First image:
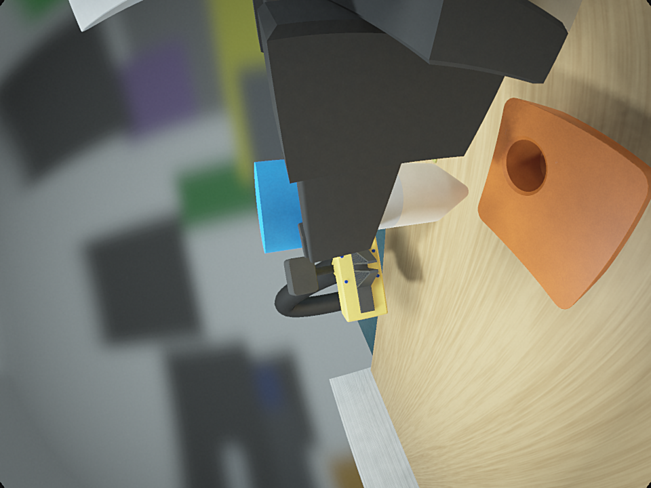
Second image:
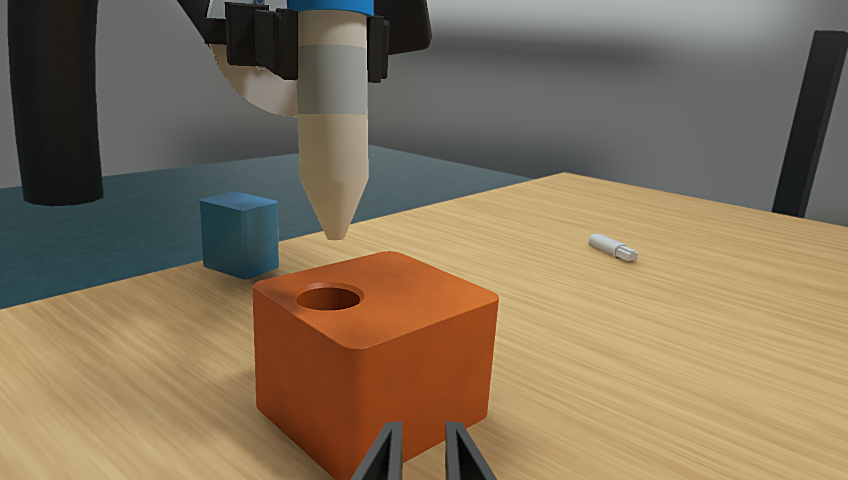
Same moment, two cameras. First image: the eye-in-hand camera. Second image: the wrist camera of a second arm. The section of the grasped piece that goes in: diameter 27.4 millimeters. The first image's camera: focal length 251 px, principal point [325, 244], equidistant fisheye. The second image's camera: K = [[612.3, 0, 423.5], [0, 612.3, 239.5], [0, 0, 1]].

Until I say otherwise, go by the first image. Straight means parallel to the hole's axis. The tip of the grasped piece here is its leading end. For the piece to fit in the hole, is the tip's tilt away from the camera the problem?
Yes
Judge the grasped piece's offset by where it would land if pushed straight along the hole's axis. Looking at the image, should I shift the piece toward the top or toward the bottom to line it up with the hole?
Shift it toward the top of the image.
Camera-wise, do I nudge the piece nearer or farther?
nearer
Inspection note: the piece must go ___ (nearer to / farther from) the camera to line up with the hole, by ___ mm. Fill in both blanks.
Nearer to, 18 mm
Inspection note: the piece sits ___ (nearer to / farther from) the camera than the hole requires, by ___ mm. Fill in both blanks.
Farther from, 18 mm
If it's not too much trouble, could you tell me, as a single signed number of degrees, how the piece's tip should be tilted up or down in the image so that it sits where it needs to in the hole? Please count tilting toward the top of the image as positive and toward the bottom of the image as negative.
+4.7°
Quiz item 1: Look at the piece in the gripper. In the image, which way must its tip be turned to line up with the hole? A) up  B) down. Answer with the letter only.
A
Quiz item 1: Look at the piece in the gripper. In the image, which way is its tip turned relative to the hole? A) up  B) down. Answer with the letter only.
B
